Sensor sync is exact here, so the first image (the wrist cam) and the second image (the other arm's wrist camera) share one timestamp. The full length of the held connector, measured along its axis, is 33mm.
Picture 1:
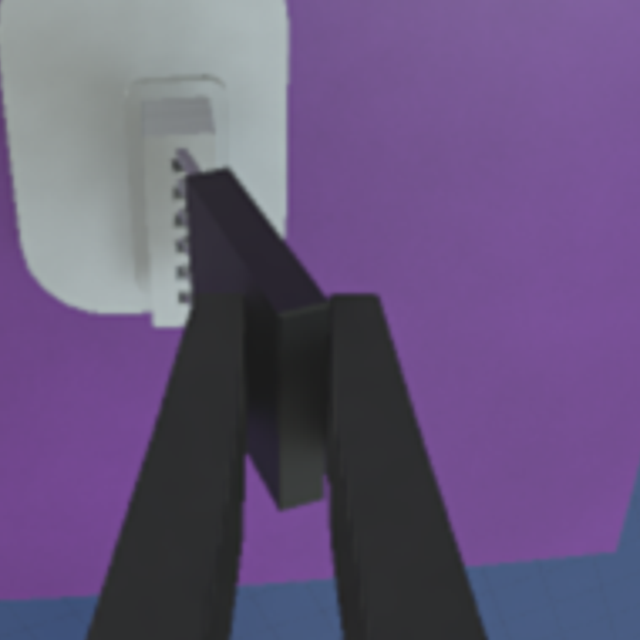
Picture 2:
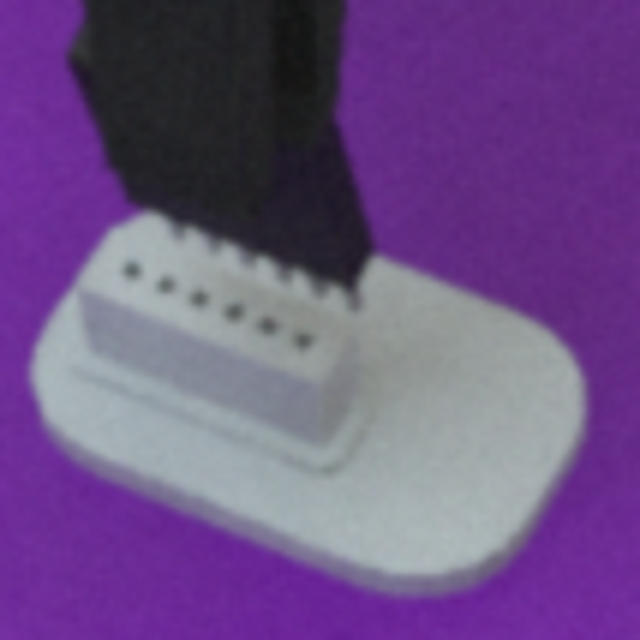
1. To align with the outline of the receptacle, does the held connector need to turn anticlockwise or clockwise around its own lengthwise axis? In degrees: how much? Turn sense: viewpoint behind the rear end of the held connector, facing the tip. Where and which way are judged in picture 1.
1 deg clockwise
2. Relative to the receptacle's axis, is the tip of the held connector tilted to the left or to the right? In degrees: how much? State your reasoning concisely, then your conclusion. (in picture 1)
Tip at [184, 226]
30 mm back along its center line: [291, 395]
If it were straight, that would be at [201, 411]
The difference has a component of 91.6 px to the right
At about 11.63 px/mm, that's 91.6 / 11.63 = 7.9 mm
Its rear end leans asin(7.9 / 30) = 15° that way, so its tip points to the left
Answer: 15 deg left
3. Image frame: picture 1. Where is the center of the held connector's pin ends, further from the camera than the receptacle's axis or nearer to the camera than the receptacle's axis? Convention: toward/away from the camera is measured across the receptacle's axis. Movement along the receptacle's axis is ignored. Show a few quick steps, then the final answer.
Picture 1: tip at [184, 226], receptacle at [183, 234]
Picture 2: tip at [268, 271], receptacle at [217, 304]
Let g be the gap along the axis, d the offset away from picture 1's camera, and s the offset to the right in picture 1
s ≈ 0.3 mm
In picture 1 it looks -0.9 mm out along the axis: 0.53 g + 0.85 d = -0.9
In picture 2 it looks 4.8 mm across the axis (right is positive): -0.86 d - 0.52 s = 4.8
Solving: g = 7.5 mm, d = -5.8 mm
Answer: nearer
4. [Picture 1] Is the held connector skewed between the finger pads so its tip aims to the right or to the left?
left
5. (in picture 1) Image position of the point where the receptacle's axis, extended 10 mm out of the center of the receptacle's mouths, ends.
[187, 285]
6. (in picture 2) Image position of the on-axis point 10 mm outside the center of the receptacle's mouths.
[209, 228]
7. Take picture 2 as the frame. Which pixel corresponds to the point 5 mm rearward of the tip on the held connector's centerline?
[258, 245]
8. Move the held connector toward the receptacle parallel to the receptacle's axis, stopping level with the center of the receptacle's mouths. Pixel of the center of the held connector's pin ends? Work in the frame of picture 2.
[272, 327]
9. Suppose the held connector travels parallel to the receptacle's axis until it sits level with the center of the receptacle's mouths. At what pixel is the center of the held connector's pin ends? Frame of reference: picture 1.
[181, 190]
